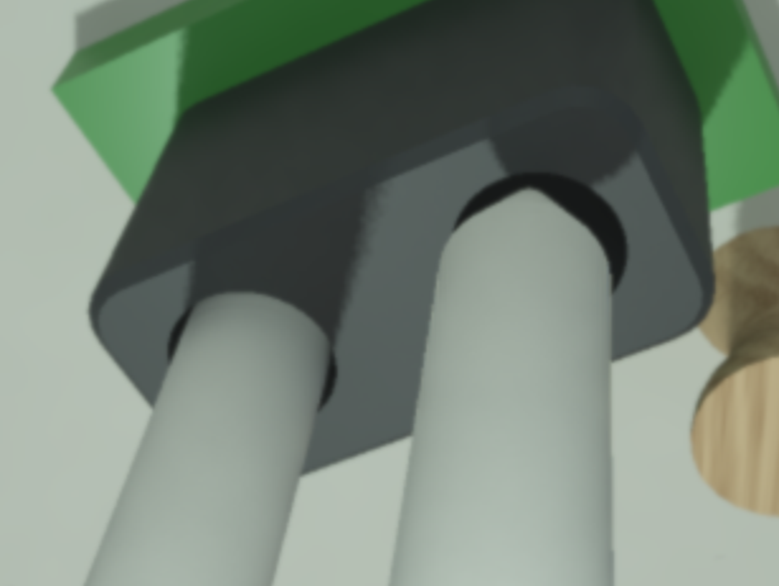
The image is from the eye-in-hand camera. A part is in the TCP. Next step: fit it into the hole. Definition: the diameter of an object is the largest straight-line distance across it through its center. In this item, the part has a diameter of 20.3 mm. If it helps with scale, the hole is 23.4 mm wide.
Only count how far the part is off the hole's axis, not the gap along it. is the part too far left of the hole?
yes
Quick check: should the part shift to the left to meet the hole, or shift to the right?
It should shift to the right.
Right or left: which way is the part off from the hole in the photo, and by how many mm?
Left, 1.8 mm
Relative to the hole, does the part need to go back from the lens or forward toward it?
Back from the lens, 8.0 mm.
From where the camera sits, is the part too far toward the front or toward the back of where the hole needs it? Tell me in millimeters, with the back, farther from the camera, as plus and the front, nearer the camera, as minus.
-8.0 mm
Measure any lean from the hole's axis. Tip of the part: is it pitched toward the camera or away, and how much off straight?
Away, 2°
